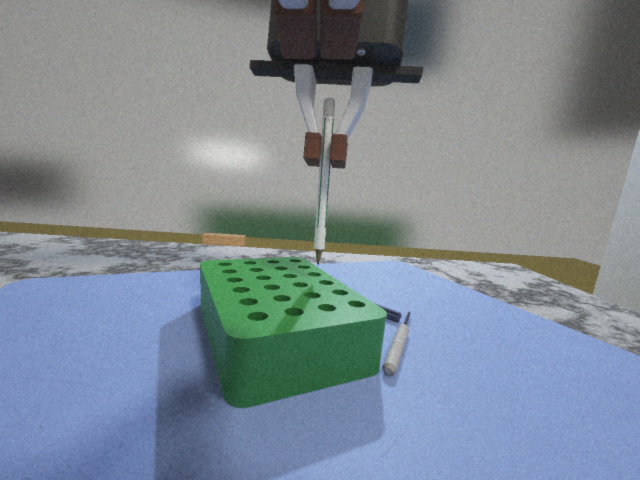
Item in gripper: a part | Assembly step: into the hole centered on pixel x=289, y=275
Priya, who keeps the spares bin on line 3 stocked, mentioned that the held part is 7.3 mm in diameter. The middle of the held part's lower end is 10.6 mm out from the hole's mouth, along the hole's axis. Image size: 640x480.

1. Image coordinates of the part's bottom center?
(317, 265)
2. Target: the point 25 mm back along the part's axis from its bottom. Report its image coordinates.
(320, 230)
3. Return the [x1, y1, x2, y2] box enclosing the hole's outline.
[282, 273, 297, 278]
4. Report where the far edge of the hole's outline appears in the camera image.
(290, 273)
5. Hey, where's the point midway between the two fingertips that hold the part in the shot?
(325, 163)
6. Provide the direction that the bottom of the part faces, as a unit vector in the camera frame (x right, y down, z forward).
[-0.07, 0.98, 0.20]
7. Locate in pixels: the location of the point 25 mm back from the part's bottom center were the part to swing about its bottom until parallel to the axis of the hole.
(320, 230)
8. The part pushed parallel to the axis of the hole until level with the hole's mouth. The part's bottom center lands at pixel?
(316, 279)
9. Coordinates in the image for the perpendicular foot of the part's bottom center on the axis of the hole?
(290, 261)
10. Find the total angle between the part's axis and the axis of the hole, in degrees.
1
